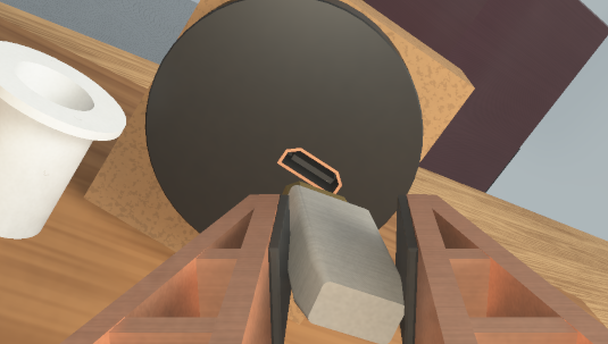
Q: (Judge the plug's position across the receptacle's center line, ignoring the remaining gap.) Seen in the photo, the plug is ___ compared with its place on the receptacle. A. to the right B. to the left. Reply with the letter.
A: A
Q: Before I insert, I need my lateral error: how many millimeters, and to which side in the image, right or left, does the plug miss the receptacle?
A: 2 mm, right
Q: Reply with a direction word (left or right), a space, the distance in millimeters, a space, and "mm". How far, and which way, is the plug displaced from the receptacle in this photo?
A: right 2 mm
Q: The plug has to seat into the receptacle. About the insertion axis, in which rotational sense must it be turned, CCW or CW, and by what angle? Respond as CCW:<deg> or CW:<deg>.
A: CW:10.2
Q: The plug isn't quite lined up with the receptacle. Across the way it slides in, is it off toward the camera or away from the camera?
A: toward
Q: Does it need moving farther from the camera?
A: Yes.
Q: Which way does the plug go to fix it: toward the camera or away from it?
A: Away from the camera, 4 mm.
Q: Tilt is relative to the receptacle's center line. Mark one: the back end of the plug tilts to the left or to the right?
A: right
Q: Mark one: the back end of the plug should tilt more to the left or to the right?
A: left
